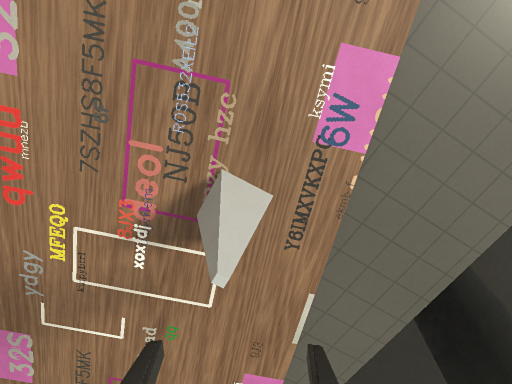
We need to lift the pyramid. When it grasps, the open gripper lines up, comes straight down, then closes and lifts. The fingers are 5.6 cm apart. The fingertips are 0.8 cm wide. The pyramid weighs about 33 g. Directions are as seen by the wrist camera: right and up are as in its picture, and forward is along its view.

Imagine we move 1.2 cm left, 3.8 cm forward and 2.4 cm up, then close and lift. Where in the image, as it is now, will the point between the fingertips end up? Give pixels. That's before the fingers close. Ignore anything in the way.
(216, 267)

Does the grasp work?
No

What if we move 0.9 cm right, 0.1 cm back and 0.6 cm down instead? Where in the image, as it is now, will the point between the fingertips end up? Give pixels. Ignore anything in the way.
(257, 366)

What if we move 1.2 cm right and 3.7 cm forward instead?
(264, 315)

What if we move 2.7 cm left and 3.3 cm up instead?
(166, 264)

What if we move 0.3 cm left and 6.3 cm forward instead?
(236, 300)

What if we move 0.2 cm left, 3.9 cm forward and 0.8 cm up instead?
(236, 298)

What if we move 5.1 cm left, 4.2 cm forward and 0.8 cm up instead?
(139, 297)
